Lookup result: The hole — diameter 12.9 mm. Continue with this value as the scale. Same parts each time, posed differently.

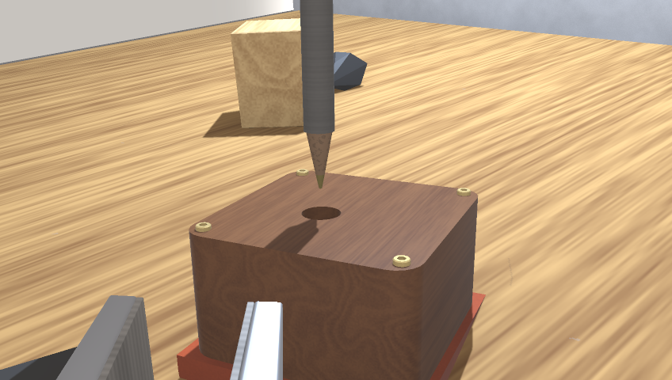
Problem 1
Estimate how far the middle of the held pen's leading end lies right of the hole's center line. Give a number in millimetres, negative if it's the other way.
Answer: 0
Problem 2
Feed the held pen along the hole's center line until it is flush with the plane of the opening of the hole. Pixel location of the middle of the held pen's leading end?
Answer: [321, 212]

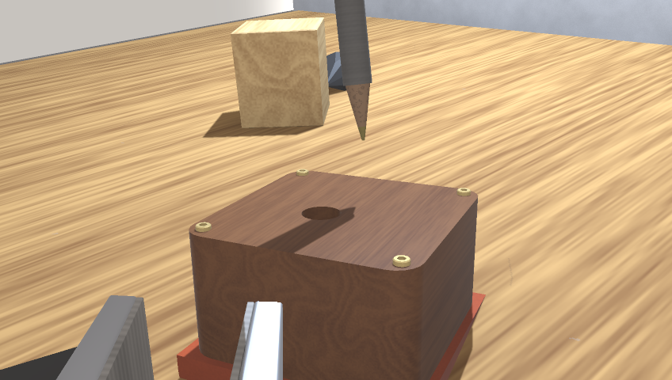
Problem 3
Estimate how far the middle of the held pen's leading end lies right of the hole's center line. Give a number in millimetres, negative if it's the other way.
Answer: 14
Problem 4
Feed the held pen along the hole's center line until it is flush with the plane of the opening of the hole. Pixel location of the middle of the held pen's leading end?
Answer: [363, 196]

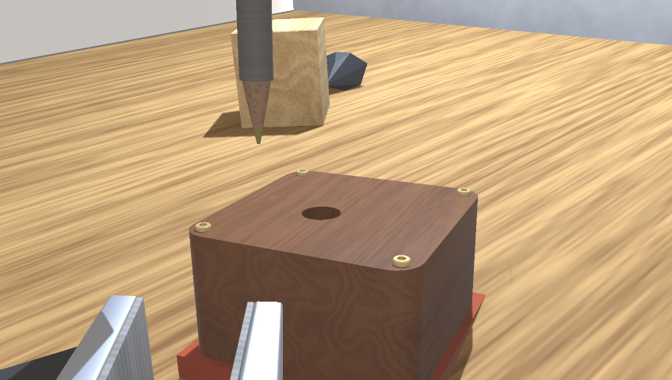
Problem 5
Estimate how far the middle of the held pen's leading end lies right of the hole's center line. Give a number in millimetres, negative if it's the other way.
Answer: -19
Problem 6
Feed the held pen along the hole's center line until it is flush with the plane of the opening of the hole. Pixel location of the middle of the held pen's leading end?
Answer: [262, 227]

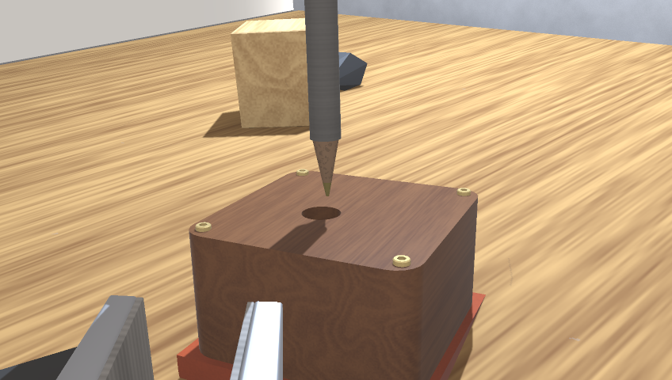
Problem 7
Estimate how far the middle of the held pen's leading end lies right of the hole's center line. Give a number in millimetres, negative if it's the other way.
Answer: 2
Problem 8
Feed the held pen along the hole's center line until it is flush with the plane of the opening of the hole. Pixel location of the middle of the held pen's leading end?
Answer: [327, 213]

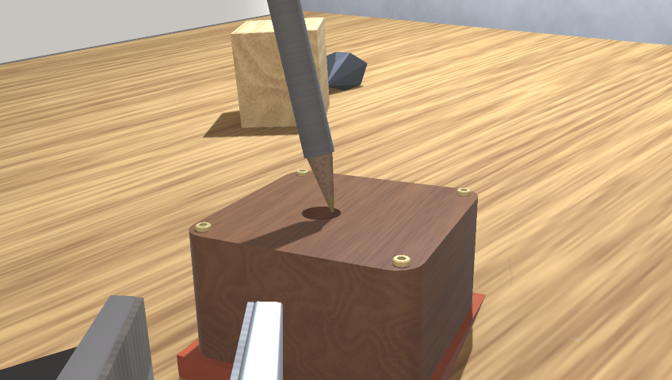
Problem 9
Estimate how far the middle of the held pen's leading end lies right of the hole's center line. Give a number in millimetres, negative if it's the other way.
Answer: 4
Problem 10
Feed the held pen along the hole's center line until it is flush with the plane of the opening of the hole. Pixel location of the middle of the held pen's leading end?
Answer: [332, 216]

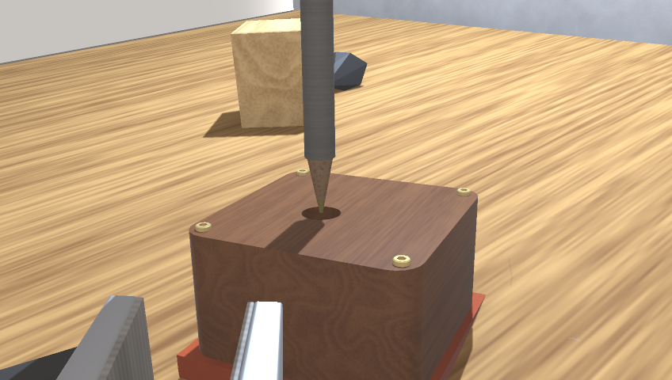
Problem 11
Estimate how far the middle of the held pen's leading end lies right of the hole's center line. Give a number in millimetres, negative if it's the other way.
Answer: 0
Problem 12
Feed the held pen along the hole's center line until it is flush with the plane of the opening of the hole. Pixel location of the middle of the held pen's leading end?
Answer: [321, 213]

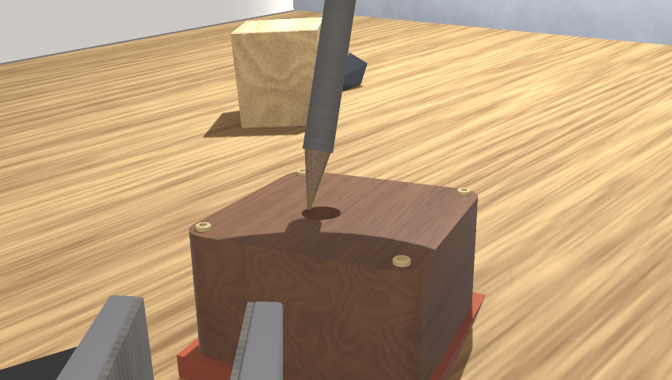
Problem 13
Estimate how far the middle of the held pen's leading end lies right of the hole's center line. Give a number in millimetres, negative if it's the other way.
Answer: -4
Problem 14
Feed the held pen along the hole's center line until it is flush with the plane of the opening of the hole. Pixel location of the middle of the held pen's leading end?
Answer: [309, 216]

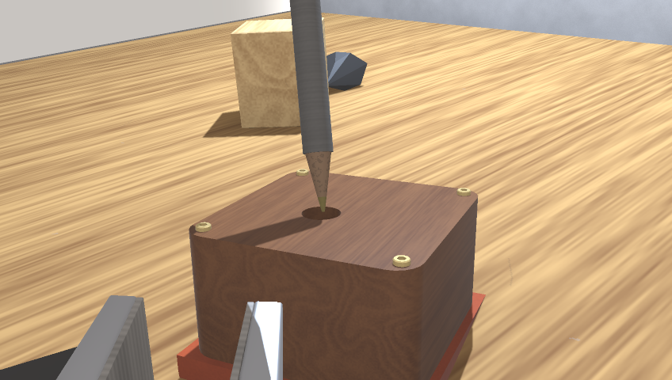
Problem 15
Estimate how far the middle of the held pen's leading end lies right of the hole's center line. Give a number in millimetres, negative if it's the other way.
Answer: 1
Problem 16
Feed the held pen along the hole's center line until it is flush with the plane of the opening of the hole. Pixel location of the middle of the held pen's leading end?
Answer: [323, 216]
